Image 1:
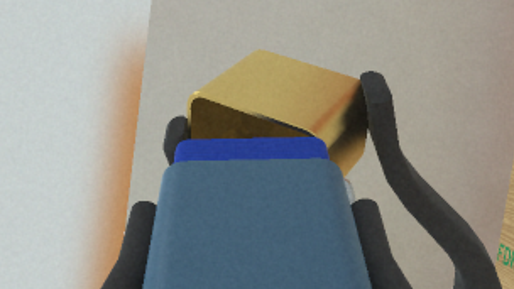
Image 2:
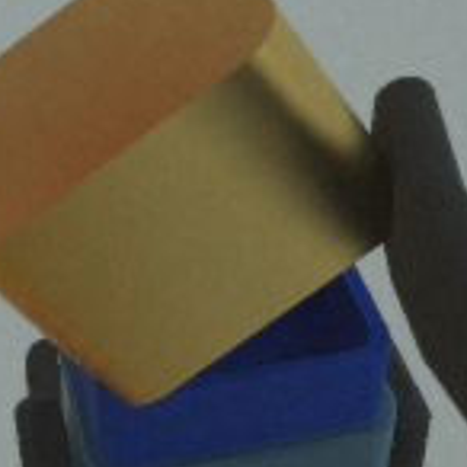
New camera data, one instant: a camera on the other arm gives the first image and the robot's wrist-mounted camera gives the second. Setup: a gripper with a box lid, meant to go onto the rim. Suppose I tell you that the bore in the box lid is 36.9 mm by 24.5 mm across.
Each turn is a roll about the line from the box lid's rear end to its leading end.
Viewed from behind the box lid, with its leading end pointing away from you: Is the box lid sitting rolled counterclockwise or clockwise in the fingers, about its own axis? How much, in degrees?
20° counterclockwise
